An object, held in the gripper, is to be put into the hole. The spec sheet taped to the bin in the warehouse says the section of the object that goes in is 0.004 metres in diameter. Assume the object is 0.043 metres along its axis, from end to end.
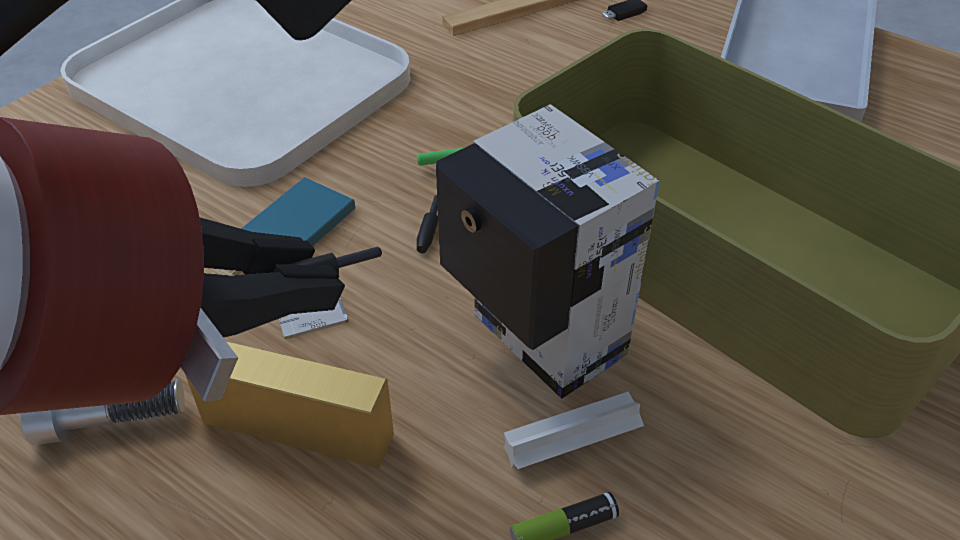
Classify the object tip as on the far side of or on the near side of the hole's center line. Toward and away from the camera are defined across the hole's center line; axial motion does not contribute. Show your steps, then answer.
Tip at x=380, y=251, hole at x=468, y=221
Gap along the axis ≈ 40.6 mm
Pushed straight in, it lands at x=467, y=206
Its miss has a component of 5.8 px to the near side
Scale that way ≈ 1.14 px/mm
Offset = 5.8 / 1.14 = 5.1 mm
So: near side

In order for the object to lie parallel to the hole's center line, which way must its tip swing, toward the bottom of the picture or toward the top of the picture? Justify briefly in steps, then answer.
Tip at x=380, y=251
10 mm back along its center line: x=355, y=258
If it were straight, that would be at x=357, y=262
The difference has a component of 5.3 px toward the top of the picture
At about 2.75 px/mm, that's 5.3 / 2.75 = 1.9 mm
Its tail end leans asin(1.9 / 10) = 11° that way, so its tip points toward the bottom of the picture
So: up
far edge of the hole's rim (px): x=466, y=222
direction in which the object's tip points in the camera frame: [0.87, -0.26, 0.41]
